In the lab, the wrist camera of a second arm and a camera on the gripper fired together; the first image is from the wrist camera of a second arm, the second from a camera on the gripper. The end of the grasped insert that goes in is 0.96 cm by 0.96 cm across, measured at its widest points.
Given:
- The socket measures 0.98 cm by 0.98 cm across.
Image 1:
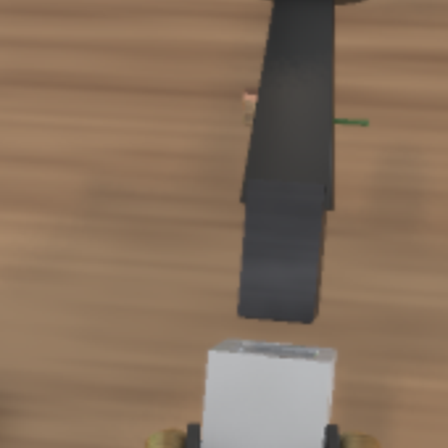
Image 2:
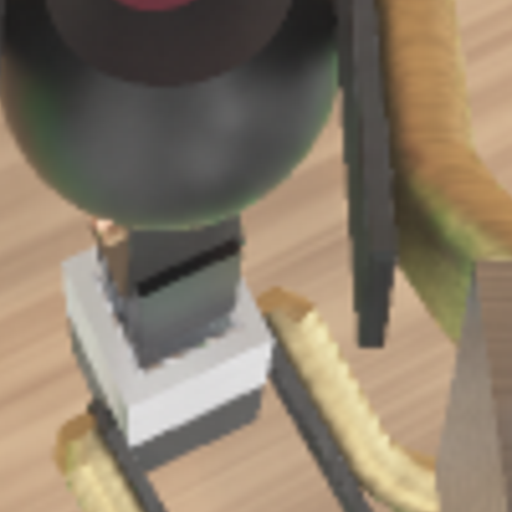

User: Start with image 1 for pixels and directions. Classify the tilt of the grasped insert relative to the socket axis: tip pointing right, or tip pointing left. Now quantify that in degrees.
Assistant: 0°
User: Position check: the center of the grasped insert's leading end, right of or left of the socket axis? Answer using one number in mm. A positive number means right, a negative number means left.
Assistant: 0.0
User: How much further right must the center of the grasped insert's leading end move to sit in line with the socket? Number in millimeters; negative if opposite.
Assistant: 0.0
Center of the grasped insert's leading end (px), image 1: (278, 317)
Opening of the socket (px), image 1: (275, 349)
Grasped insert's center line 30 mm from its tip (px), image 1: (298, 83)
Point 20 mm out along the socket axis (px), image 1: (289, 195)
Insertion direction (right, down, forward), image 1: [-0.09, 0.99, 0.09]
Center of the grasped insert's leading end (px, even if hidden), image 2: (166, 286)
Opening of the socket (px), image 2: (166, 300)
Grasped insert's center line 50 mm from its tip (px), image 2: (169, 70)
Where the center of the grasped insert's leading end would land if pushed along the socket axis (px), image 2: (166, 300)
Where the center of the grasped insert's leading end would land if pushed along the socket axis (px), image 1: (275, 349)
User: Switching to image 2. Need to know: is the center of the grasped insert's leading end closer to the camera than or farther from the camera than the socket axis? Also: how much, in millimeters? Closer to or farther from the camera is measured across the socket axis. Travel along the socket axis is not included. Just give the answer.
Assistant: 0.0 mm
